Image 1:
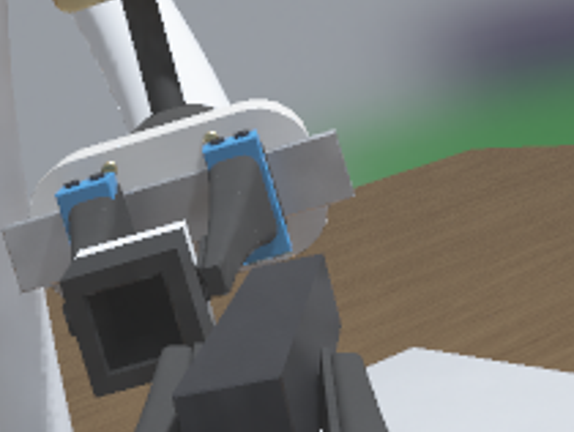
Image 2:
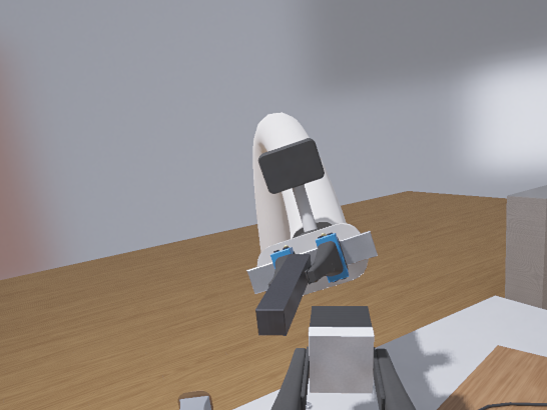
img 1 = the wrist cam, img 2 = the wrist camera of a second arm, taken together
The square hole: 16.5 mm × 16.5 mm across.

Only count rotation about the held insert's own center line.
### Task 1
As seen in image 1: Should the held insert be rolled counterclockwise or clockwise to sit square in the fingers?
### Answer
Clockwise
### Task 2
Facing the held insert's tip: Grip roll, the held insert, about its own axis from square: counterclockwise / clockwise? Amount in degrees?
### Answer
15° clockwise
